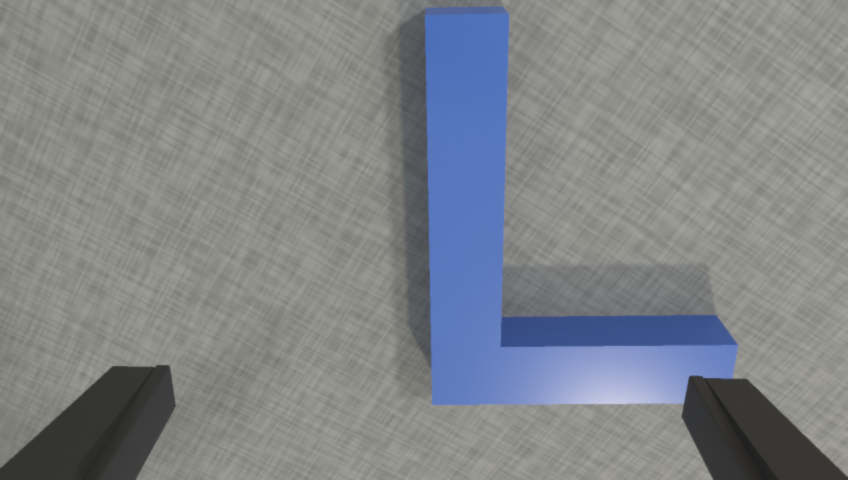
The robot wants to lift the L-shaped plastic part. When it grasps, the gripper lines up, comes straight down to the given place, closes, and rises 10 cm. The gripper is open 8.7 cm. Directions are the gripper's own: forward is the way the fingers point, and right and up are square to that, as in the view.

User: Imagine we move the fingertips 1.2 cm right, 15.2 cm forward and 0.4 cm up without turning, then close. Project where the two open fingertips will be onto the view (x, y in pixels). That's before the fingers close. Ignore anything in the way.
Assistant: [345, 133] and [586, 137]

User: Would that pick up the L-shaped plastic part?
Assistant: Yes.
